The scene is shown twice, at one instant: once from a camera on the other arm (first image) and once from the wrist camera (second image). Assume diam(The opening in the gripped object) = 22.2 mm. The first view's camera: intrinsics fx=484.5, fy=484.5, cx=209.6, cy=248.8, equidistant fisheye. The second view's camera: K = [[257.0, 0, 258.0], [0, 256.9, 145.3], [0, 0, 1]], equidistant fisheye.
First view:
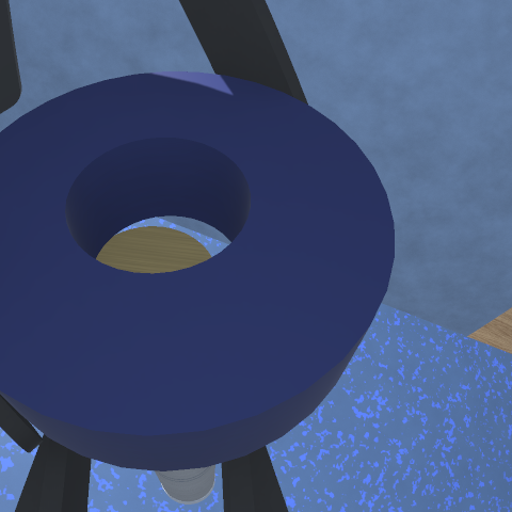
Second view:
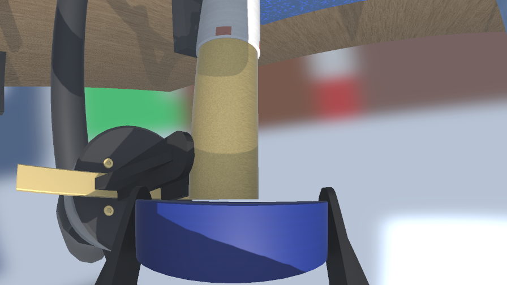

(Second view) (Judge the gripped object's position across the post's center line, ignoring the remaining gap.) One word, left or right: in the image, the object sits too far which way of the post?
right
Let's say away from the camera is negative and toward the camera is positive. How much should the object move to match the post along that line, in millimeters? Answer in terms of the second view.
+2 mm
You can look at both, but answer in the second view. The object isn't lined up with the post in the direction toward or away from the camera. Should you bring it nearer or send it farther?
Nearer
